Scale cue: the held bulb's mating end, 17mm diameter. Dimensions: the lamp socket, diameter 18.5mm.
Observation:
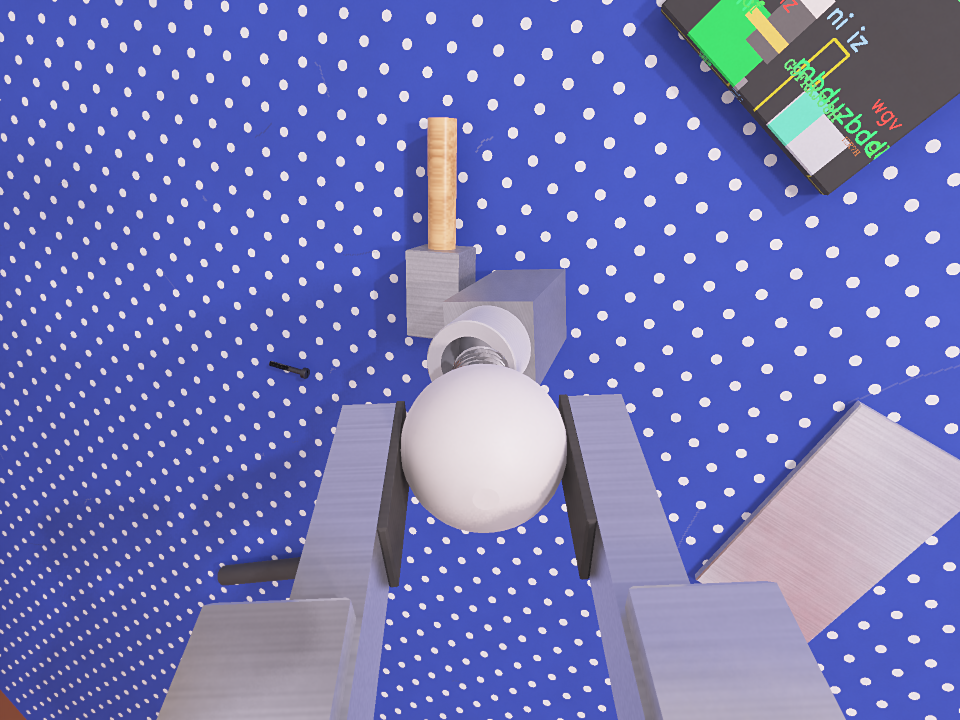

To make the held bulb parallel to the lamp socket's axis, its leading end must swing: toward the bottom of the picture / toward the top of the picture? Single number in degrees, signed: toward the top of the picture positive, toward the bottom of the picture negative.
-6

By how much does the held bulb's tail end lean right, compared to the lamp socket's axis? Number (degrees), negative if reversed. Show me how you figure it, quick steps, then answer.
Leading end at [480, 371]
50 mm back along its center line: [485, 476]
If it were straight, that would be at [411, 448]
The difference has a component of 69.7 px right
At about 4.6 px/mm, that's 69.7 / 4.6 = 15.2 mm
Its tail end leans asin(15.2 / 50) = 18° that way, so its leading end points left
Answer: 18
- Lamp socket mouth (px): [470, 366]
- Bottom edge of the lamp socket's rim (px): [470, 395]
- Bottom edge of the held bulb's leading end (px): [480, 394]
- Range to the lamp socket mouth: 16.6 cm
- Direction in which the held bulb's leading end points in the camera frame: [-0.02, -0.42, 0.91]
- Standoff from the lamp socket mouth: 3.6 mm
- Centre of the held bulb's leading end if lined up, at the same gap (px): [466, 370]
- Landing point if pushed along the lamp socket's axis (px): [484, 367]
